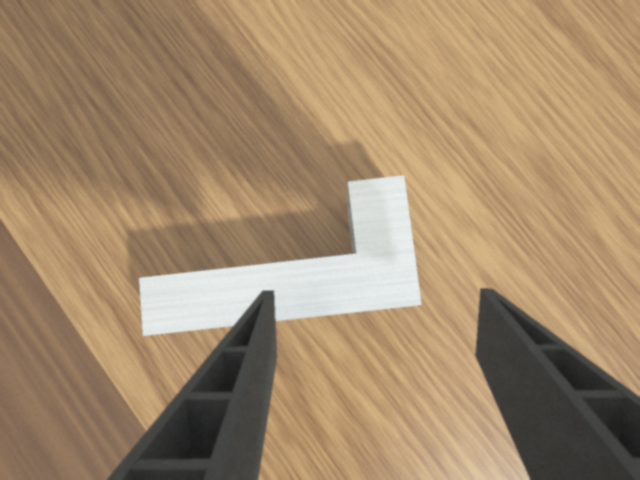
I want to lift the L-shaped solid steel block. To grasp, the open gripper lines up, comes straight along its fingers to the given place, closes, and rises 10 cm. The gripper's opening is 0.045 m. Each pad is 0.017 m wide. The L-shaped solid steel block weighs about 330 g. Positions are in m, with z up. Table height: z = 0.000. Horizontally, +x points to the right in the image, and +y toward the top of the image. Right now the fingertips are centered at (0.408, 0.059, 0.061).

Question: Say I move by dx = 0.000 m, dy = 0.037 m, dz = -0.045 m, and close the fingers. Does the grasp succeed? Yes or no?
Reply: Yes

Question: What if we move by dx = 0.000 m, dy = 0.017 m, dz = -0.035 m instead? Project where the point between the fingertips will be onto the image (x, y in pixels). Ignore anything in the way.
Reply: (364, 262)

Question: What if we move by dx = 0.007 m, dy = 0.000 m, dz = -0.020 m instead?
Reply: (396, 322)
